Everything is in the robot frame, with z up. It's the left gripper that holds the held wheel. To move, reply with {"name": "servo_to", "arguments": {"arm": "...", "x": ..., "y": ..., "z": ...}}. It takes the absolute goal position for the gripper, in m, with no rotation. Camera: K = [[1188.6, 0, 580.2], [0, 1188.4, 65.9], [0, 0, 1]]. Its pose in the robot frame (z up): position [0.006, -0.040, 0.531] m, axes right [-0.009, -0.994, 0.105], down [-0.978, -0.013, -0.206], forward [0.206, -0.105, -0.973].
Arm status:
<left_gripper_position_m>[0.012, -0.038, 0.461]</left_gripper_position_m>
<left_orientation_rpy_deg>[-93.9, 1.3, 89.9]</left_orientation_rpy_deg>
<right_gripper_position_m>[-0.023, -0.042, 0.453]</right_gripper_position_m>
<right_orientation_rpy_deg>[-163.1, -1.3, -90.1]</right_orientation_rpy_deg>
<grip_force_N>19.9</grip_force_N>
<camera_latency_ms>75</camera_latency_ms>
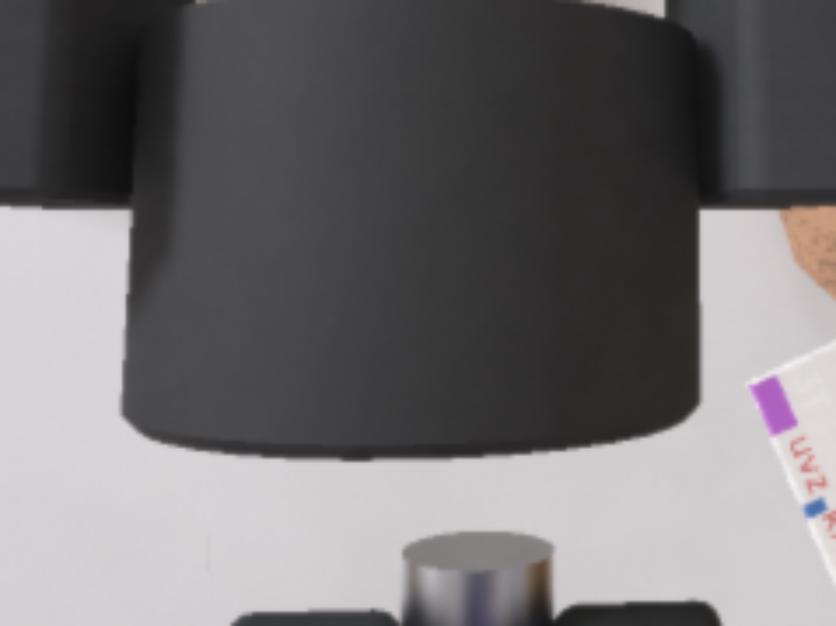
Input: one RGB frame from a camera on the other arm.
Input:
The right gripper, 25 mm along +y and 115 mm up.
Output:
{"name": "servo_to", "arguments": {"arm": "right", "x": -0.023, "y": -0.017, "z": 0.568}}

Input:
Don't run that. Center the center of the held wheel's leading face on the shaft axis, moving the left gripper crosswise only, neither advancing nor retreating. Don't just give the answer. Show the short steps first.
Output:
Now at [0.012, -0.038, 0.461]
Move by [0.000, -0.003, 0.000]
x: 0.012 + 0.000 = 0.012
y: -0.038 - 0.003 = -0.041
z: 0.461 + 0.000 = 0.461
Answer: {"name": "servo_to", "arguments": {"arm": "left", "x": 0.012, "y": -0.041, "z": 0.461}}

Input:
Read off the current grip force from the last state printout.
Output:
19.9 N
